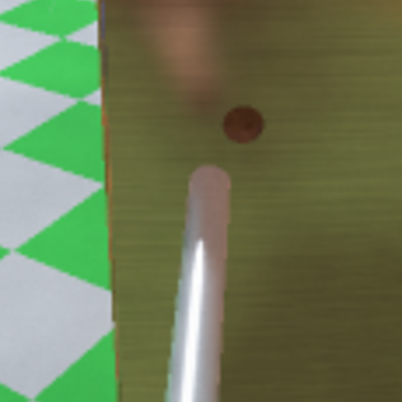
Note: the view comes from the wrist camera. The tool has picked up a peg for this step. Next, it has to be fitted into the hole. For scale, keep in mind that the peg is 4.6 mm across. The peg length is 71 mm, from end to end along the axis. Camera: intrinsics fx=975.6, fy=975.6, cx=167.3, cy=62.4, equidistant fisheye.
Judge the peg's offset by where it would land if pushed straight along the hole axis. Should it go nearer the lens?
Yes
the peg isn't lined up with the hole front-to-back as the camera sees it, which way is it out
back, away from the camera
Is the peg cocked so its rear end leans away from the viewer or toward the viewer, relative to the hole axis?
Away
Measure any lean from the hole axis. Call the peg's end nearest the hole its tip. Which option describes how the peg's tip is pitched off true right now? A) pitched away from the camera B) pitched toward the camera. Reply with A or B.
B
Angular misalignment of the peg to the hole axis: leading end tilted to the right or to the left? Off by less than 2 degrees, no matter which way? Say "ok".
Right
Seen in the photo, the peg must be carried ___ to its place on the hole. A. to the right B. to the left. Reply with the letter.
A
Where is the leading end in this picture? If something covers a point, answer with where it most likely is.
(209, 182)
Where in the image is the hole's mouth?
(243, 124)
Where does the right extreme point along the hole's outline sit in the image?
(264, 122)
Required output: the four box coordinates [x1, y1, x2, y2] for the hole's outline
[222, 106, 263, 142]
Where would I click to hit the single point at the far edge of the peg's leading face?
(212, 198)
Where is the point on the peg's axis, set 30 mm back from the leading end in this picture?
(193, 381)
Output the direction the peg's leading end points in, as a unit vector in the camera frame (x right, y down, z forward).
[0.08, -0.50, 0.86]
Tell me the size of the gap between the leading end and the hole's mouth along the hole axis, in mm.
10.4 mm
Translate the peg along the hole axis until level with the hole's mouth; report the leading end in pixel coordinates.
(206, 138)
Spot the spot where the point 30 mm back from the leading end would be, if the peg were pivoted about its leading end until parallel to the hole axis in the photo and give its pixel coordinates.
(222, 356)
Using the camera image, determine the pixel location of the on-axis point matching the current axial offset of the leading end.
(249, 167)
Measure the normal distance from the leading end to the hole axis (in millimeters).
4.8 mm
